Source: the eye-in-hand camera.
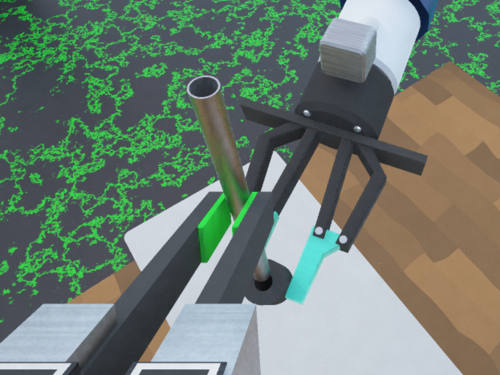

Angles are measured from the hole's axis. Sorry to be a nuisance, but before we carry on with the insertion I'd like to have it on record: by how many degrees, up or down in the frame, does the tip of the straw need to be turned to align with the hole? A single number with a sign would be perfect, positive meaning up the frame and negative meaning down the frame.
+18°

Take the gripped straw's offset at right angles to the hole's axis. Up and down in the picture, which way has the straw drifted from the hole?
Up

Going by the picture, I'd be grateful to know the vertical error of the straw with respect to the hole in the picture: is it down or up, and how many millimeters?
Up, 4 mm

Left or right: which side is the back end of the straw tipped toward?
Right

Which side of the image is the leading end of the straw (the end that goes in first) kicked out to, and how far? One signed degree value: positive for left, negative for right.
3°

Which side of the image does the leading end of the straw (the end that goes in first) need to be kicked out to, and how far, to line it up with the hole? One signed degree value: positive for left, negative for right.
-3°
